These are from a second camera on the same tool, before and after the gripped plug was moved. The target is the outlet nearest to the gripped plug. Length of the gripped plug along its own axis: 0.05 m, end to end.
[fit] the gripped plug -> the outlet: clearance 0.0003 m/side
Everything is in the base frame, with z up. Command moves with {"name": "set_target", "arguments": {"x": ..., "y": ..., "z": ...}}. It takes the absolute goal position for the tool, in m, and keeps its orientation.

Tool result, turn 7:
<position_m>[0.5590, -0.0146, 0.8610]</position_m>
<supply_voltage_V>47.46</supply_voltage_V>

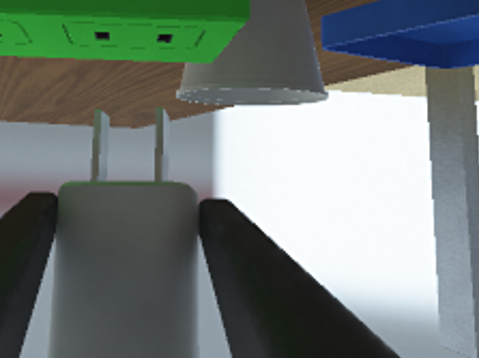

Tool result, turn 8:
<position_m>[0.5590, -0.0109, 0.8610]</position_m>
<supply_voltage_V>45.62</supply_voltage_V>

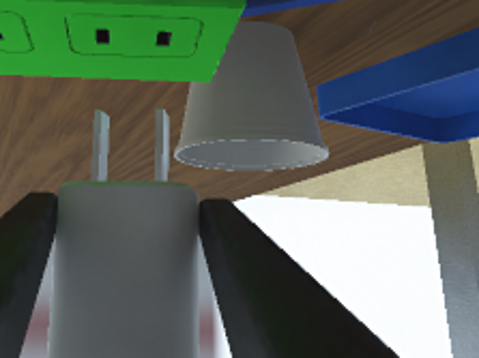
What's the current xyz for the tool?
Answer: [0.5590, -0.0109, 0.8610]
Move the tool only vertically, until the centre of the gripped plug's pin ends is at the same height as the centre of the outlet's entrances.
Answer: {"name": "set_target", "arguments": {"x": 0.5590, "y": -0.0109, "z": 0.8462}}
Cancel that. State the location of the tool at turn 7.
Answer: [0.5590, -0.0146, 0.8610]
